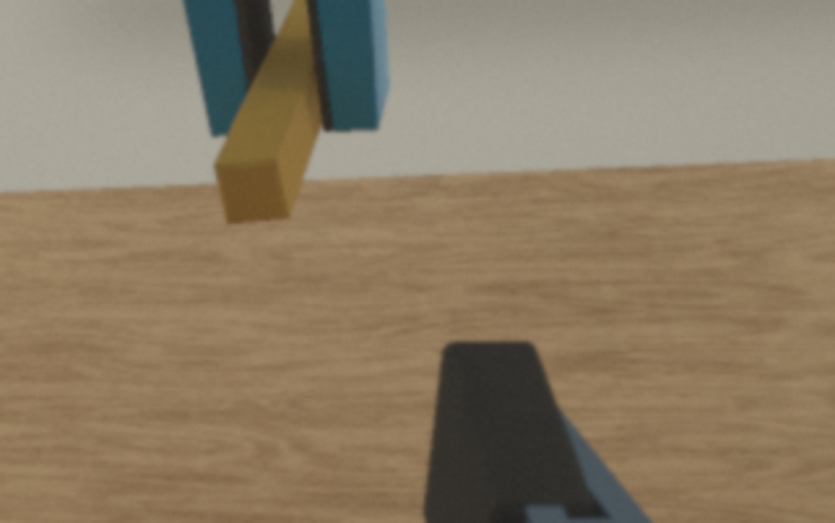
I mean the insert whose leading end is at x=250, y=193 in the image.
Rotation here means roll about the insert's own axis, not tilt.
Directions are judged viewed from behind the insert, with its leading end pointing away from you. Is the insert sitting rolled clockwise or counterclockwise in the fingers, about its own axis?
Clockwise
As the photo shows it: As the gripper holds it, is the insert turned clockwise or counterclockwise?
Counterclockwise
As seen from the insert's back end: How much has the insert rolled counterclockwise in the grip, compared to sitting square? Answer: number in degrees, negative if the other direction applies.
-5
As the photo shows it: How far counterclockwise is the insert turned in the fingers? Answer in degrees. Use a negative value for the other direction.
5
